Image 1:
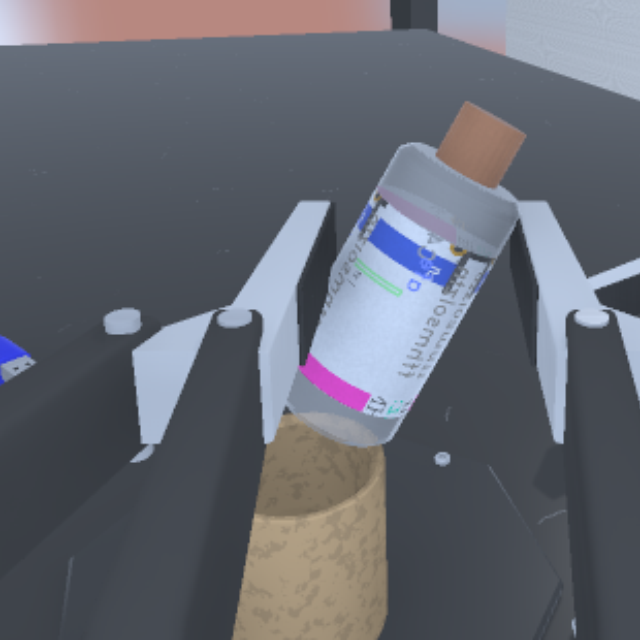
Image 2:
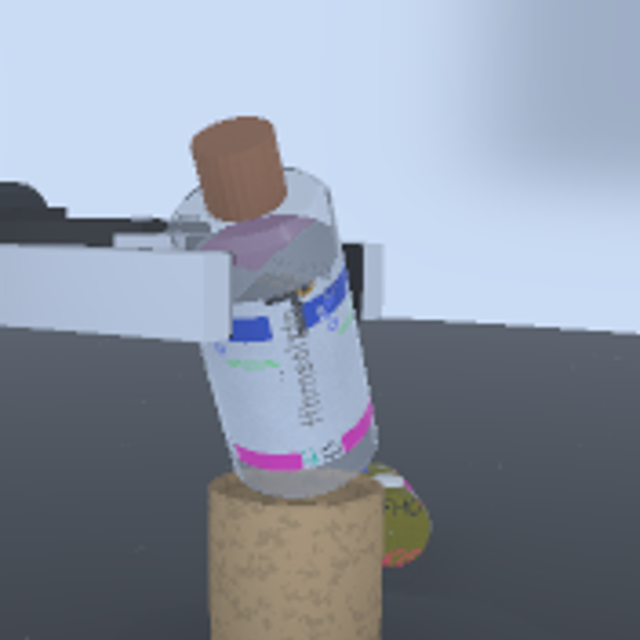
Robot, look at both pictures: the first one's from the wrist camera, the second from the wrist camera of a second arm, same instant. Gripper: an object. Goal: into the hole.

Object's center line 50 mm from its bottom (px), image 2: (253, 227)
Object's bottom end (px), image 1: (331, 408)

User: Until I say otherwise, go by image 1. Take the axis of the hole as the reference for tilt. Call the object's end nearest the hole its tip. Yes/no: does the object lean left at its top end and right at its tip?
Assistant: no

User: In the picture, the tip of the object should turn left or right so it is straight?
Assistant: right
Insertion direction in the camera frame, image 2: [-0.03, 0.96, 0.29]
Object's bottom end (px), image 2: (306, 455)
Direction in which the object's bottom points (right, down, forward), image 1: [-0.49, 0.87, 0.10]
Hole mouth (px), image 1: (297, 460)

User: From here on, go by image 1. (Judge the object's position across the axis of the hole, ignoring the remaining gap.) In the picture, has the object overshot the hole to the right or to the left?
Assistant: It has overshot to the right.
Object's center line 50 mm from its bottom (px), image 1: (452, 195)
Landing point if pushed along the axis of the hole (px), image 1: (332, 440)

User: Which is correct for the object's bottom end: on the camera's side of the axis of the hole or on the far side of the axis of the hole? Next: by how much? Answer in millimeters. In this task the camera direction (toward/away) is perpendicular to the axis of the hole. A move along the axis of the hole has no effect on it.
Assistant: Far side, 5 mm

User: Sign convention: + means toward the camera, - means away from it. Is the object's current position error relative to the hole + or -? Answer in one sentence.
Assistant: The error is -.
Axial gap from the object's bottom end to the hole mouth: 7 mm
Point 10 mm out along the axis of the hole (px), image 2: (297, 433)
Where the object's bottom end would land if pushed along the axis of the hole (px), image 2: (306, 494)

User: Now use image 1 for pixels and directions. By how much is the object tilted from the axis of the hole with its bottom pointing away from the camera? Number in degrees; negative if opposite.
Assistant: -2

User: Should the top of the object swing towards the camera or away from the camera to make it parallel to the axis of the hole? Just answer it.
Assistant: Towards
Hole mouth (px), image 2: (297, 484)
